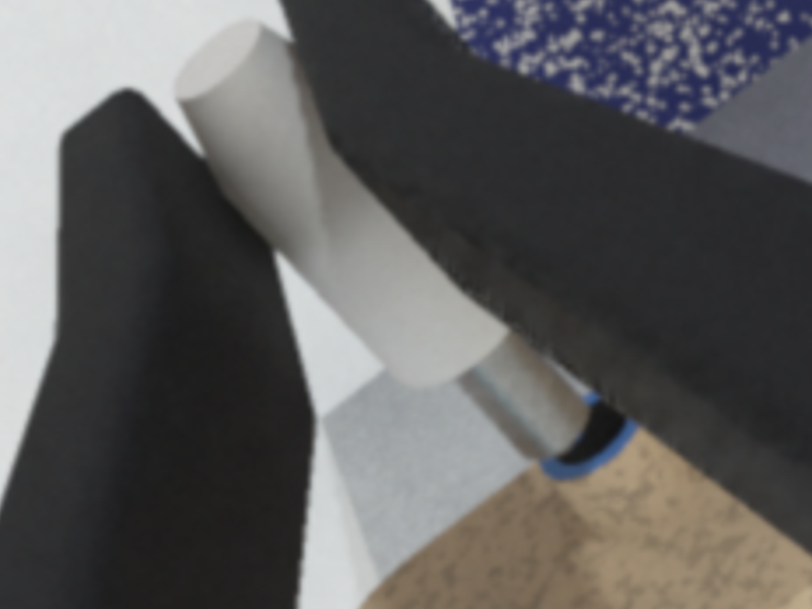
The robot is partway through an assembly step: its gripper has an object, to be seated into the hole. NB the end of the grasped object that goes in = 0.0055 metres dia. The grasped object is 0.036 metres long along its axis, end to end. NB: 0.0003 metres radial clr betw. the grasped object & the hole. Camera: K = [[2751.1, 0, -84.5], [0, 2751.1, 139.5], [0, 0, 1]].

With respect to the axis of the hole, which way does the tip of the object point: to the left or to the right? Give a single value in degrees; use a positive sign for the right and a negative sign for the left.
0
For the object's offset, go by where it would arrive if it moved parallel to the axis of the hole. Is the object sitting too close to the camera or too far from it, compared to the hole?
Too close
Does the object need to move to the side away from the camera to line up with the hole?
Yes
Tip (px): x=561, y=436
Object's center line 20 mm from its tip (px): x=373, y=230
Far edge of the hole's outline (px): x=575, y=414
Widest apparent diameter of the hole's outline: 91 px
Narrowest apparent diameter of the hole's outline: 48 px
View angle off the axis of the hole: 59°
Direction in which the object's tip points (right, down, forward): [0.66, 0.68, 0.30]
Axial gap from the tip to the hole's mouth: 3.7 mm
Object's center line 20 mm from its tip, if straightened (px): x=373, y=230
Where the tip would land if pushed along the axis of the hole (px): x=593, y=472
